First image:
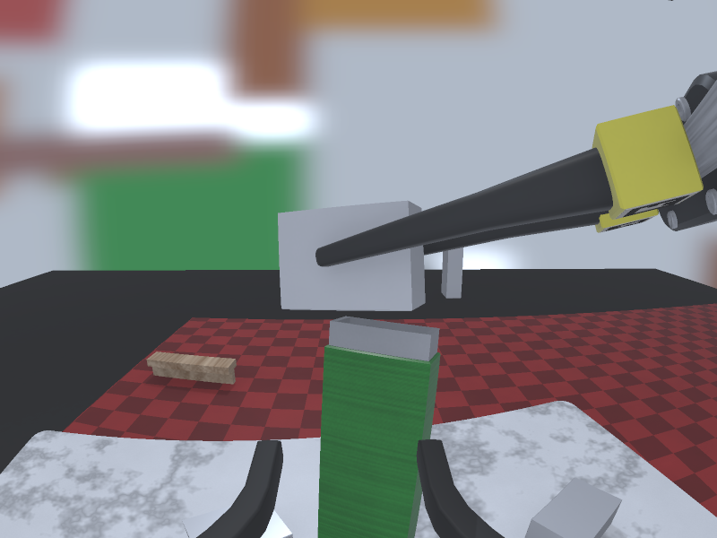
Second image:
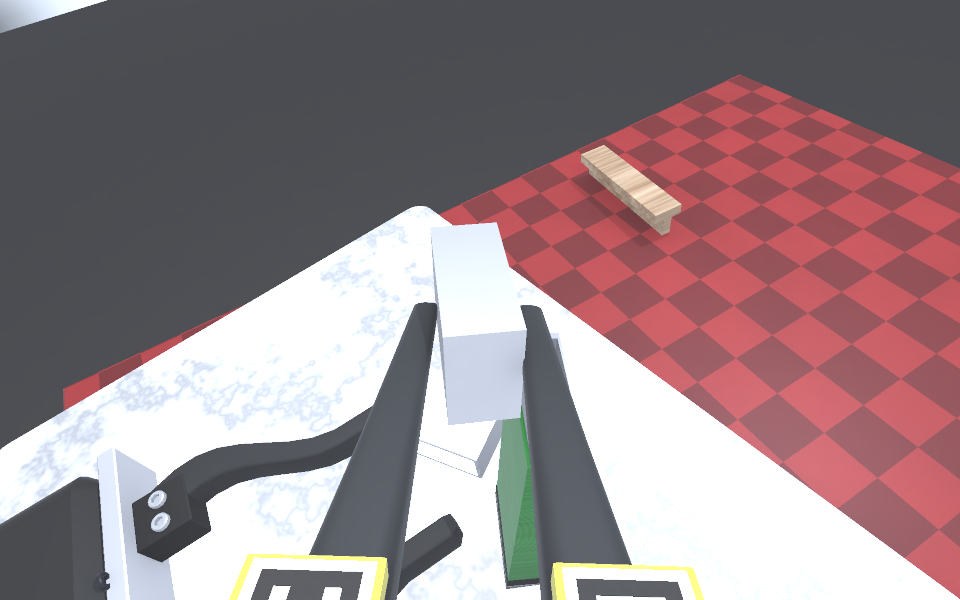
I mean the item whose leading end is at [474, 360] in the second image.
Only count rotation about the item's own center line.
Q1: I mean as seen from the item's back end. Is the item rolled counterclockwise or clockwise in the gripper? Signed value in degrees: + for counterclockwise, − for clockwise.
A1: 8.4
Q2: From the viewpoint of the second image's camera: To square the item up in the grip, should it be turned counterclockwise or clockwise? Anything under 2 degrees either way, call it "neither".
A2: clockwise
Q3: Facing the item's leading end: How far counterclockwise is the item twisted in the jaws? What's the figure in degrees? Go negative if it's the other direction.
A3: -8.4
